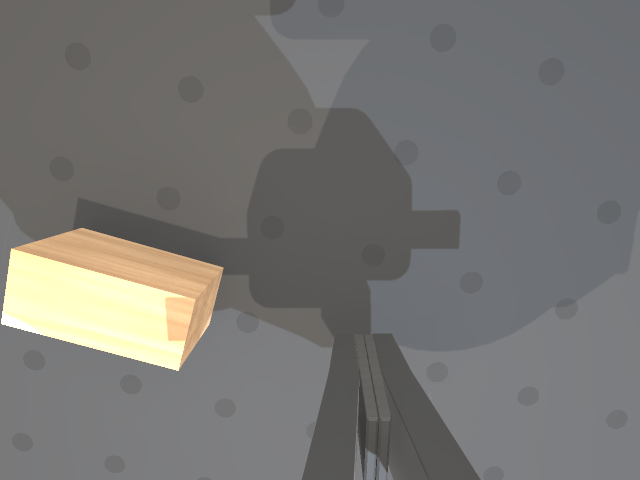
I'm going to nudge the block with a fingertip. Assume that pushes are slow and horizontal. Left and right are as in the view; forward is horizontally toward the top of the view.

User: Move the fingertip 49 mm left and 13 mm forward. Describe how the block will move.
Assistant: It slides along with almost no turn.

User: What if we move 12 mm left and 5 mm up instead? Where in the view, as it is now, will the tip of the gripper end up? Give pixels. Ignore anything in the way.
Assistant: (319, 370)

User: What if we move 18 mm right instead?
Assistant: (425, 362)
